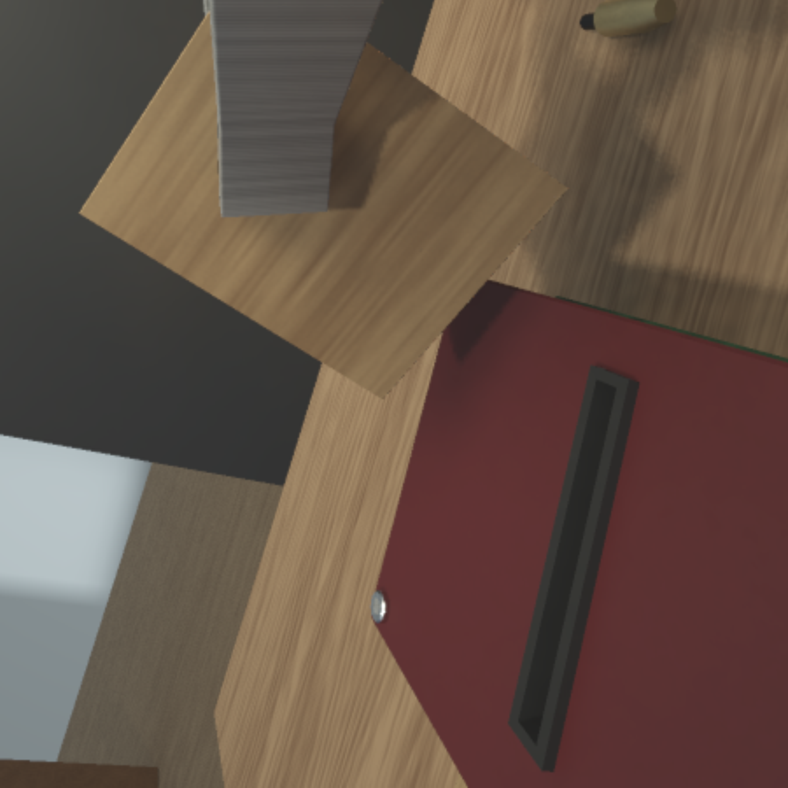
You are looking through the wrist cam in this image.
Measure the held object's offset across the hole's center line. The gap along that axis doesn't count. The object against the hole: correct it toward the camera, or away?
toward the camera
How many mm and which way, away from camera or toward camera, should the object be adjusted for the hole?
11 mm toward the camera.
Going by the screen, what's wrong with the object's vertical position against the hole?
It's high
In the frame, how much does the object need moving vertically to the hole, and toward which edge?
37 mm, toward the bottom edge
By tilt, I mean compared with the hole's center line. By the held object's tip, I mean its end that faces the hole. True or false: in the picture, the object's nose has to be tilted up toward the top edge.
True
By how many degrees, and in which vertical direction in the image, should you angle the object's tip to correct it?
16.3° up
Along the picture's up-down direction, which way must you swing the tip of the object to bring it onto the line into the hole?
Upward
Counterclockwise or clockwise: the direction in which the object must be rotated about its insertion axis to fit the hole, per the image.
counterclockwise
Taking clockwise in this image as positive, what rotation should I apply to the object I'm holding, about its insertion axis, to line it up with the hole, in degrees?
-23.5°
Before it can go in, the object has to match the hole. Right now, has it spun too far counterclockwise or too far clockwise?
clockwise
